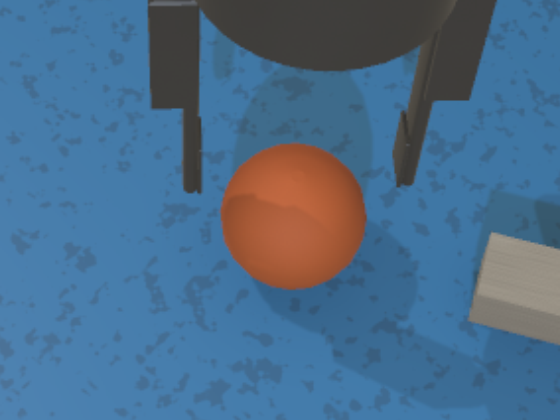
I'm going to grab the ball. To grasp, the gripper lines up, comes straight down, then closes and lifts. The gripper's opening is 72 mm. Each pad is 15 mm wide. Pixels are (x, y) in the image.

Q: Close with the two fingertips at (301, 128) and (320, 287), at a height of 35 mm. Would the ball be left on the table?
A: No.
